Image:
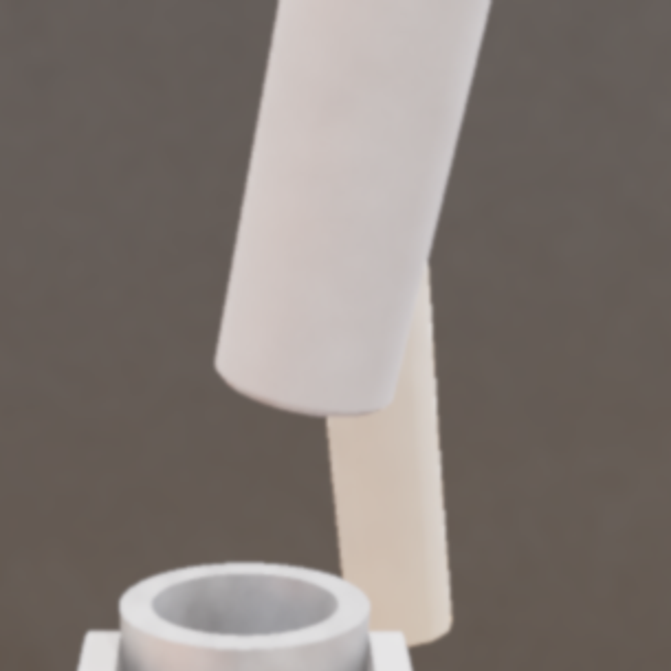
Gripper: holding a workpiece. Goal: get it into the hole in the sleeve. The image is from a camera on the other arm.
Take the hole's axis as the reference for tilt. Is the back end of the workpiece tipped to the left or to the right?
right
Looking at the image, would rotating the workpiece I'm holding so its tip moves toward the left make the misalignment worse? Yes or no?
Yes
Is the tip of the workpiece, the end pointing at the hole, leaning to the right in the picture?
No
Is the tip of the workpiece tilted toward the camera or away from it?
away
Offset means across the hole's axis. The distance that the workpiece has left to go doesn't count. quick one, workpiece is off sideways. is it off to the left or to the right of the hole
to the right
